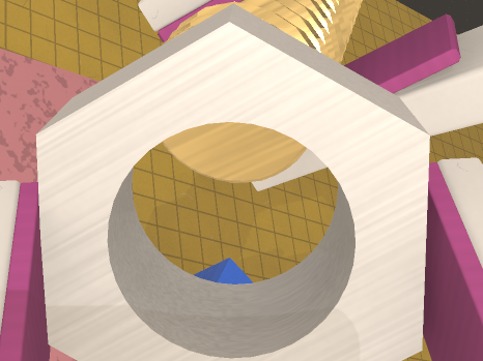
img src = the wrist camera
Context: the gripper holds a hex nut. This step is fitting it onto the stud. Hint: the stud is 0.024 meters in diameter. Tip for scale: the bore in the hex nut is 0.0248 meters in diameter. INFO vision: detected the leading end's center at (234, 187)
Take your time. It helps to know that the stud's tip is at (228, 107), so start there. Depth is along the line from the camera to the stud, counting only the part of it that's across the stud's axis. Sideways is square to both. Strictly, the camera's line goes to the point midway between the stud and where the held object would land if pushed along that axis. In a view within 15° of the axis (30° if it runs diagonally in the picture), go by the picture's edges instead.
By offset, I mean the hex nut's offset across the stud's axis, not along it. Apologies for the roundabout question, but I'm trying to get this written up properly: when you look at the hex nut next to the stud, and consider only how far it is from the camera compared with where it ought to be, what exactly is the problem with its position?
It's too far from the camera

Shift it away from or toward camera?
Toward

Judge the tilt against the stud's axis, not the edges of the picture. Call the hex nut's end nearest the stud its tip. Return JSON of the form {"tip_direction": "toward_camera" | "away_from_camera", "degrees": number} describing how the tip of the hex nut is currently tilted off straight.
{"tip_direction": "away_from_camera", "degrees": 18}

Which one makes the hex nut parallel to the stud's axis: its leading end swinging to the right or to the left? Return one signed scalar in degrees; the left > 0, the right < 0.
-5
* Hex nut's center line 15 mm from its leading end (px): (231, 226)
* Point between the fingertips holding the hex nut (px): (229, 226)
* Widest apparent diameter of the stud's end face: 167 px
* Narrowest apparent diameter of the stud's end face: 146 px
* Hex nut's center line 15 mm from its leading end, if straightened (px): (202, 255)
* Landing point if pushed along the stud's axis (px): (254, 143)
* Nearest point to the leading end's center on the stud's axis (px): (205, 148)
